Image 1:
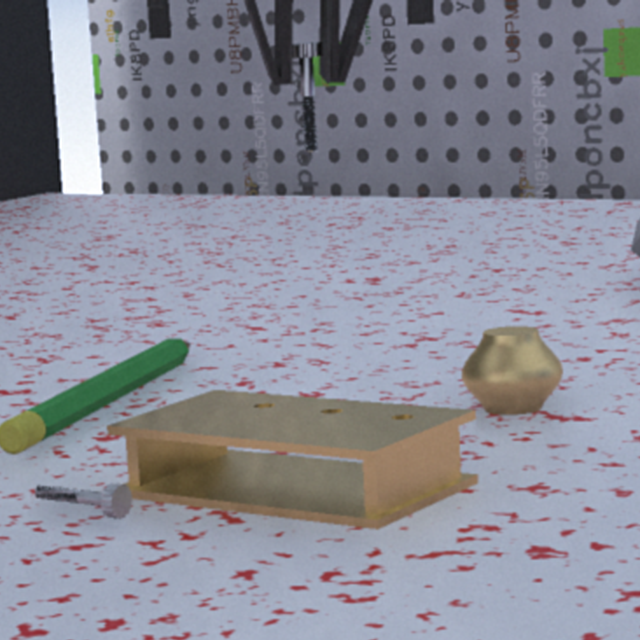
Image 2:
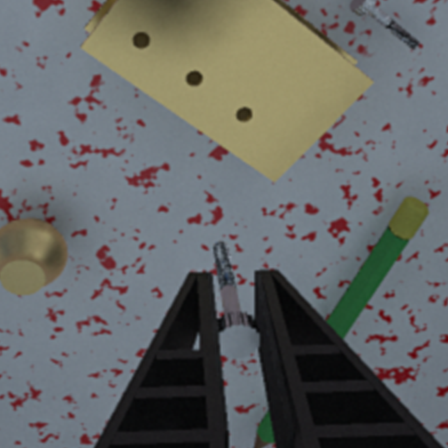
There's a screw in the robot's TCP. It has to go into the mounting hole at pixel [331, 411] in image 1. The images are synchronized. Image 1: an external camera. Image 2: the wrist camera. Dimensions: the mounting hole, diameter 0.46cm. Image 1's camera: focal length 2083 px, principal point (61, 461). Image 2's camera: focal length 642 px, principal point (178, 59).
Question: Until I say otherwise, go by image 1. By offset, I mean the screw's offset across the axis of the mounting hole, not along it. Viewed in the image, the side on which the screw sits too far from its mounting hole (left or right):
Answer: Left
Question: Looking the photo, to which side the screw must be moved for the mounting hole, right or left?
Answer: Right
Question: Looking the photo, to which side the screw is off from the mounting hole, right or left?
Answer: Left
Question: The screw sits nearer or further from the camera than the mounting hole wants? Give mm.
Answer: Further, 9.9 mm.
